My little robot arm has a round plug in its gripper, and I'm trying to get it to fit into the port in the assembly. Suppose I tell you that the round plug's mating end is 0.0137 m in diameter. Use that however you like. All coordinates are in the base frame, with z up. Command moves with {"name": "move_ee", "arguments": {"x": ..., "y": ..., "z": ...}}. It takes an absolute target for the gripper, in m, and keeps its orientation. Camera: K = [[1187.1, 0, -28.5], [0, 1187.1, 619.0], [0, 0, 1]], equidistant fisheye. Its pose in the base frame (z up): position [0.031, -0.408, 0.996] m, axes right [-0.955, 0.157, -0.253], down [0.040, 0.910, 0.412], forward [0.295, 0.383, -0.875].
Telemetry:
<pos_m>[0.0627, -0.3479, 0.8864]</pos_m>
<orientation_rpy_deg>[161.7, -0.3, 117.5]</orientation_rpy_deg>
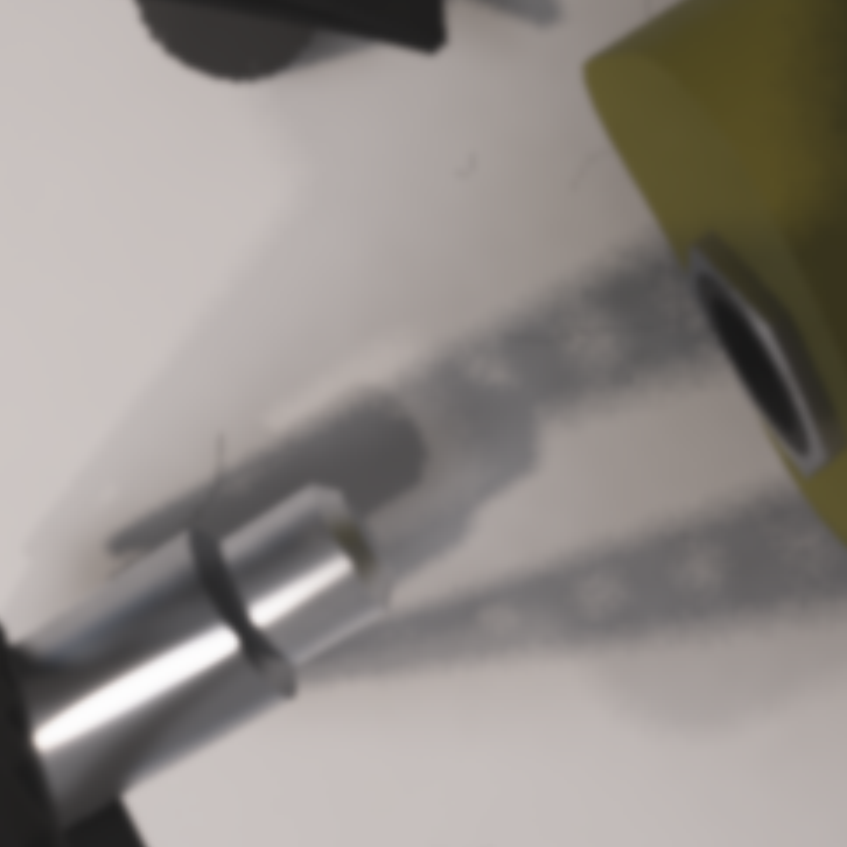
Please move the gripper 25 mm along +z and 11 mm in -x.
{"name": "move_ee", "arguments": {"x": 0.0517, "y": -0.3479, "z": 0.9114}}
